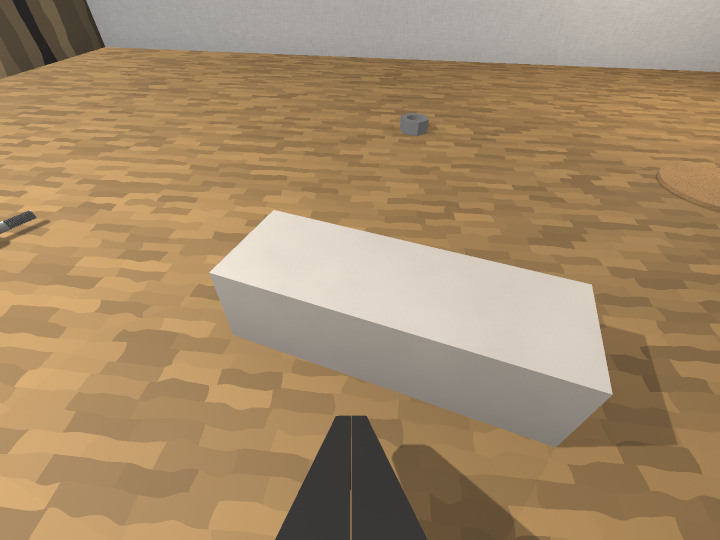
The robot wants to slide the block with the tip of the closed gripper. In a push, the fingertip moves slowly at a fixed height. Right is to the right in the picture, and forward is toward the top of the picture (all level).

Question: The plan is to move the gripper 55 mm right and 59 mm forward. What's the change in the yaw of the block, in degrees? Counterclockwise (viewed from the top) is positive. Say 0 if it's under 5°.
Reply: 26
